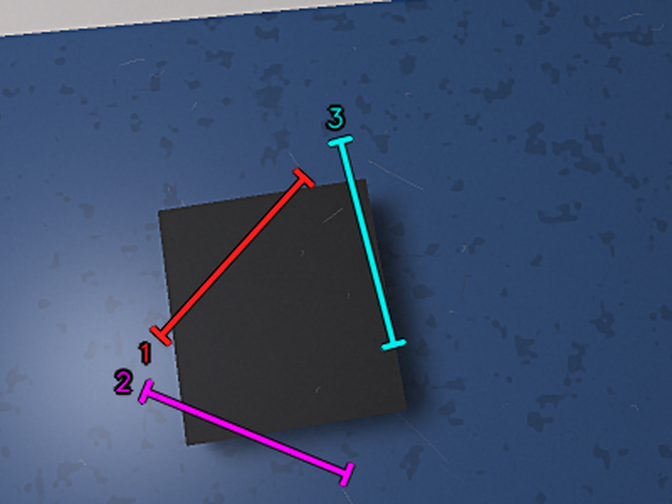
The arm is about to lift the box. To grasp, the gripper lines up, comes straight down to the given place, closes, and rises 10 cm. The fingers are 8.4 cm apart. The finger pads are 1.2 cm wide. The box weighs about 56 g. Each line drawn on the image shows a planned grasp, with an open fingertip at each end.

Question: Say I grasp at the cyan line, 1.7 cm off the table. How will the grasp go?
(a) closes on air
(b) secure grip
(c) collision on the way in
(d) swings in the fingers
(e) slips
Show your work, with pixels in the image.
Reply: Open fingertips: [340, 141] and [393, 344]
Way in: a finger hits the box at [383, 345].
Answer: c
